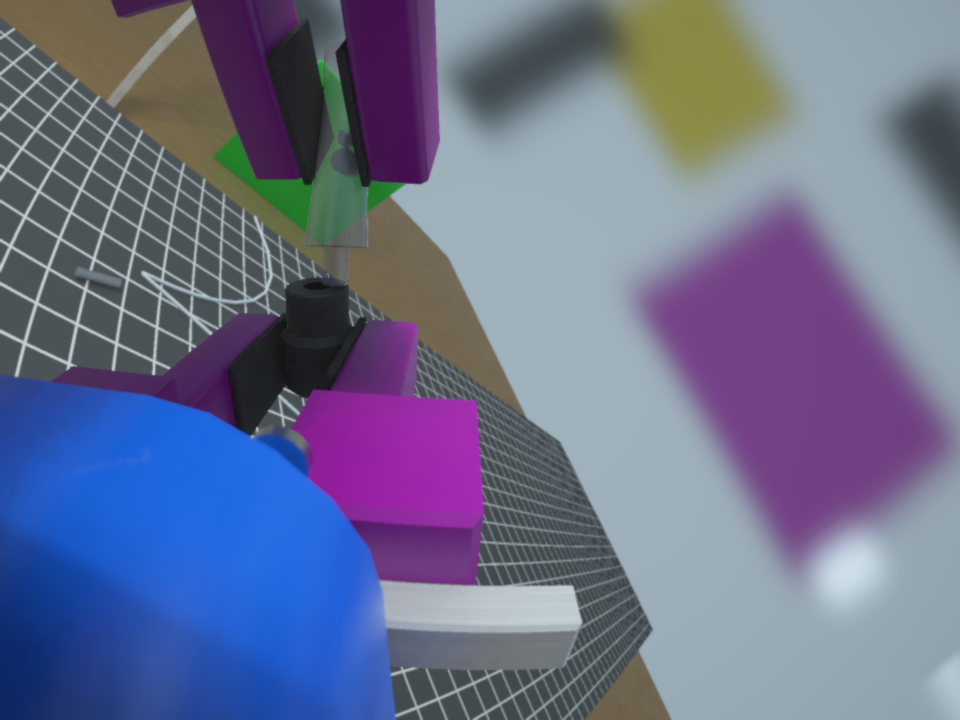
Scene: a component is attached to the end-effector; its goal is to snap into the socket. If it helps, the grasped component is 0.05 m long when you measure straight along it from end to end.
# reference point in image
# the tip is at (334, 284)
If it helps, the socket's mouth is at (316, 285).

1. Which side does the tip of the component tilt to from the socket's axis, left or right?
Left
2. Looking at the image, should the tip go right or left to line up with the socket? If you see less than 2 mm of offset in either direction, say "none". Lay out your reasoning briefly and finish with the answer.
Tip at (334, 284), socket at (316, 285)
Gap along the axis ≈ 0.6 mm
Pushed straight in, it lands at (334, 287)
Its miss has a component of 17.5 px right
Scale that way ≈ 4.68 px/mm
Offset = 17.5 / 4.68 = 3.7 mm
Answer: Left
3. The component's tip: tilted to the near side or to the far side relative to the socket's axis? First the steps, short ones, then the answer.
If it were straight, the component would be seen about 73° from end-on
It's seen about 84° from end-on
Its rear end leans 84 - 73 = 11° to the far side, so its tip points to the near side
Answer: Near side
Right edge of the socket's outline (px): (330, 285)
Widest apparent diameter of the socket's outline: 27 px
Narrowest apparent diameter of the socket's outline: 8 px
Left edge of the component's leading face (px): (323, 284)
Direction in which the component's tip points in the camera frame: [-0.09, 0.97, 0.23]
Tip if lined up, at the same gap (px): (316, 283)
